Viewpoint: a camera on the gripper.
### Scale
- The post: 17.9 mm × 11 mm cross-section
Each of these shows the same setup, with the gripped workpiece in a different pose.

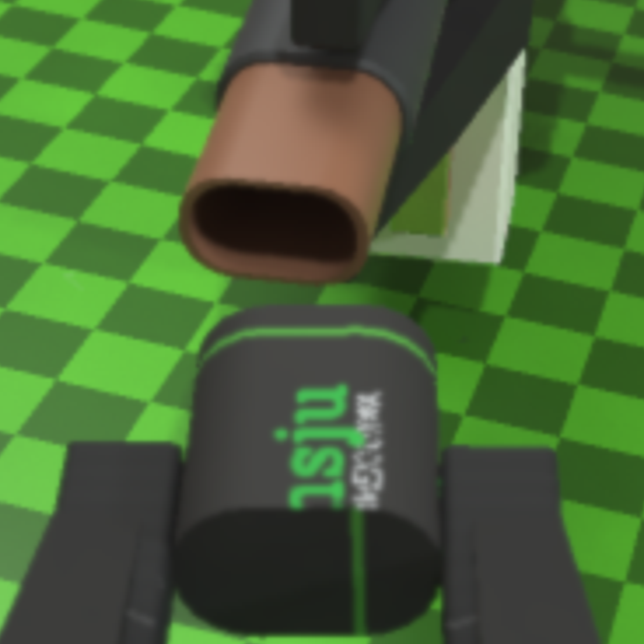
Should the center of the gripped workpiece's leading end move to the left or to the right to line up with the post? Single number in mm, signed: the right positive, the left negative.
-7
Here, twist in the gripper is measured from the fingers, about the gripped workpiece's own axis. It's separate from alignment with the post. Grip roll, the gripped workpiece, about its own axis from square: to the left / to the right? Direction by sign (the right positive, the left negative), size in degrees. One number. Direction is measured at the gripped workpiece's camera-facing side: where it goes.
-1

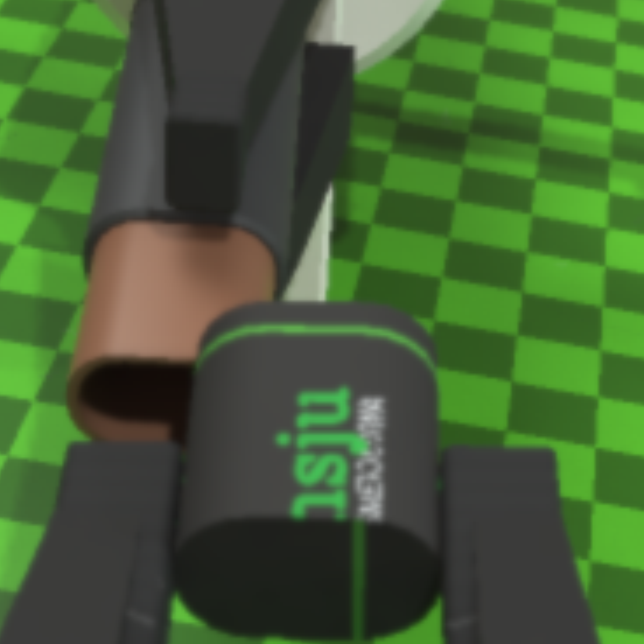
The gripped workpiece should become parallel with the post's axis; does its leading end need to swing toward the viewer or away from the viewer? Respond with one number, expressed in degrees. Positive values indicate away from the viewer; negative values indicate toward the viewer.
+3
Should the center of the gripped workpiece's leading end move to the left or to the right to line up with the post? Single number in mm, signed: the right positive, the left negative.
-13
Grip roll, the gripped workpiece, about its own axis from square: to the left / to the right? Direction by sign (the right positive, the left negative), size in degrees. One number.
0

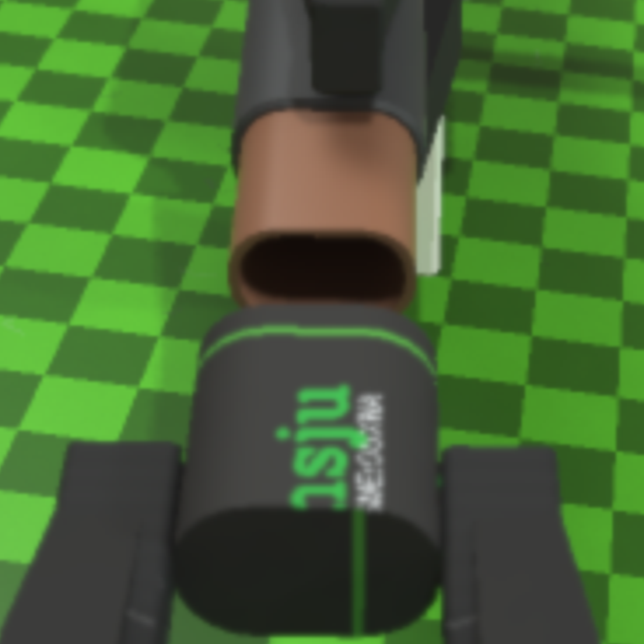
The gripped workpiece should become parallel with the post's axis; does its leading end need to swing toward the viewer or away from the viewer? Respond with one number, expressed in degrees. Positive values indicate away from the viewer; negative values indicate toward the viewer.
0
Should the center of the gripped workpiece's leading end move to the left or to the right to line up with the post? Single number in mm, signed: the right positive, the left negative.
0
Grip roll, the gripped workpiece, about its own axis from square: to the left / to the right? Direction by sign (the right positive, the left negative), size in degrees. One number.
0

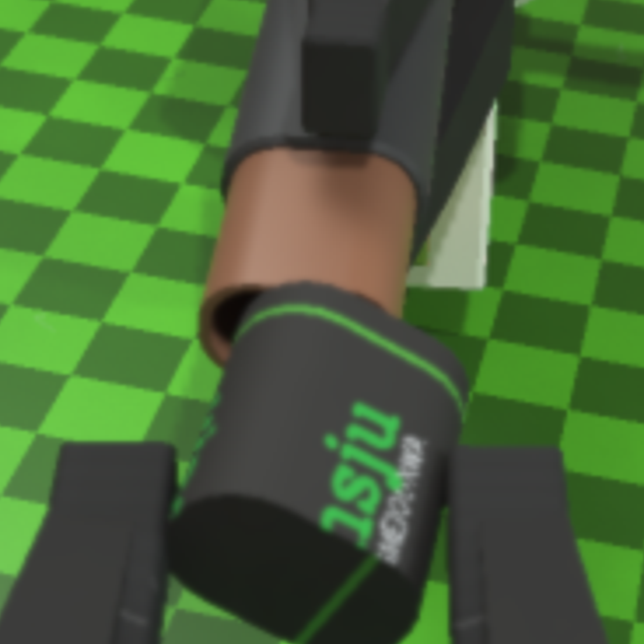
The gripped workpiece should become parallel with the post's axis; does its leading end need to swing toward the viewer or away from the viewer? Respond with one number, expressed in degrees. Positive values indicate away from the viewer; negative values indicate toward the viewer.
+3
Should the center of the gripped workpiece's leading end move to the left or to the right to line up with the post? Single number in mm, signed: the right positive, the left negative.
-5
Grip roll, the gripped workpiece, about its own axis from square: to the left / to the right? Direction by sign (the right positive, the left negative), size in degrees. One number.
+28

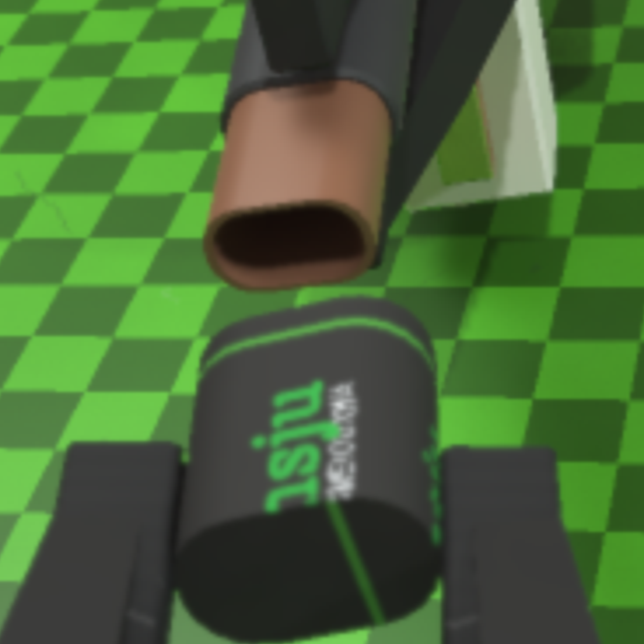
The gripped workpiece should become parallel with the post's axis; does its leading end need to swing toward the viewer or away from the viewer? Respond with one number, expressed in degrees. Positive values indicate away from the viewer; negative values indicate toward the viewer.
-4
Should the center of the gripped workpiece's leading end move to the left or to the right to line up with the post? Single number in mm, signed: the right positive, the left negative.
-5
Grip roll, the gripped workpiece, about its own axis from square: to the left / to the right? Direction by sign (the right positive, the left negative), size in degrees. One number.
-16

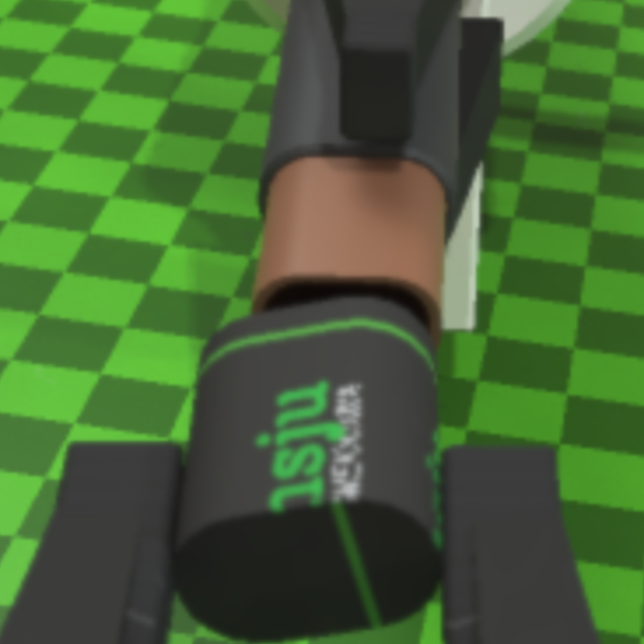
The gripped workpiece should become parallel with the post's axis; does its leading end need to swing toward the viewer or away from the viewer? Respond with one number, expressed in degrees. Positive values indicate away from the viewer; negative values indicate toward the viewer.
+2
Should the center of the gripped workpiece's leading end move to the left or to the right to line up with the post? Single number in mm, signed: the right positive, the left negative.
+2
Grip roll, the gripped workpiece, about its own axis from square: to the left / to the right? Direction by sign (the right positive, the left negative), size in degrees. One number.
-13

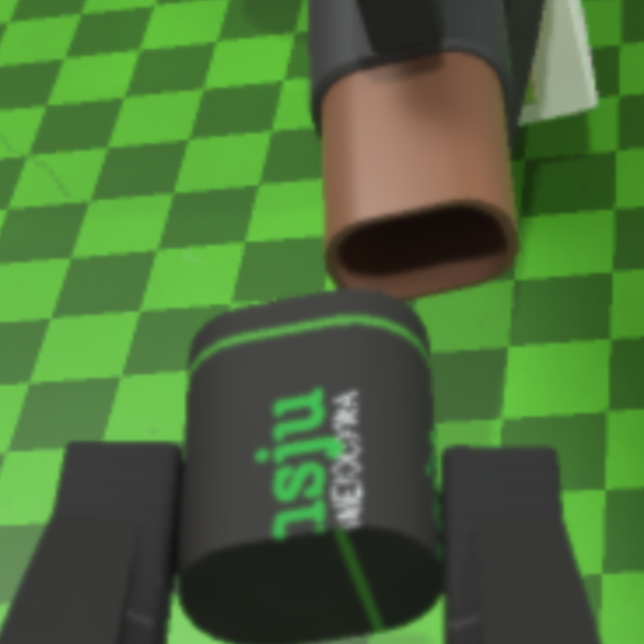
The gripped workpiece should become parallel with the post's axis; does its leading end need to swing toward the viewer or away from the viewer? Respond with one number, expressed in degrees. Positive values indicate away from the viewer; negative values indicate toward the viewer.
0
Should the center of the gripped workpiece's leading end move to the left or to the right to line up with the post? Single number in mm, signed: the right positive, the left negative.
+10
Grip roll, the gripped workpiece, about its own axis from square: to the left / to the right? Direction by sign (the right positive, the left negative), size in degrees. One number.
-14

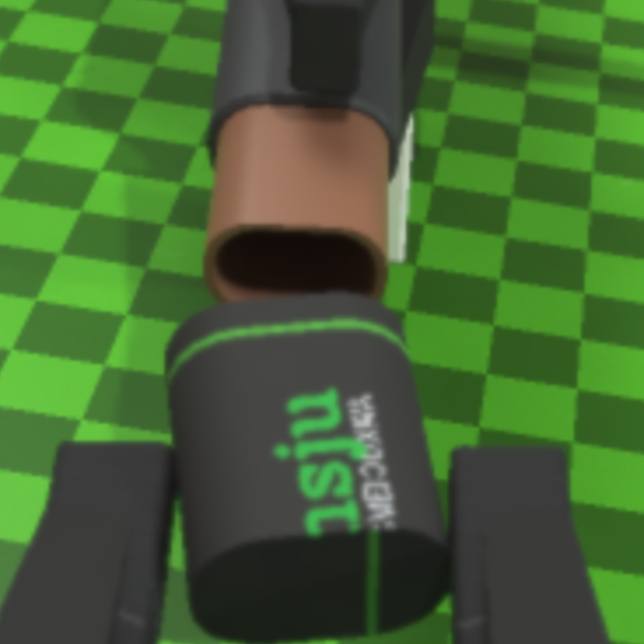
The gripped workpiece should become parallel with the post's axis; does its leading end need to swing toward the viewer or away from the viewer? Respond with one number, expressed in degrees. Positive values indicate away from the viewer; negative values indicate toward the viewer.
+7
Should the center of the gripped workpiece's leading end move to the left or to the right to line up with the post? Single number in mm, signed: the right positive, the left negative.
0
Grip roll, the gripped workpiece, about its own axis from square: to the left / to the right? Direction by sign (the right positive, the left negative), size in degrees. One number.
+1
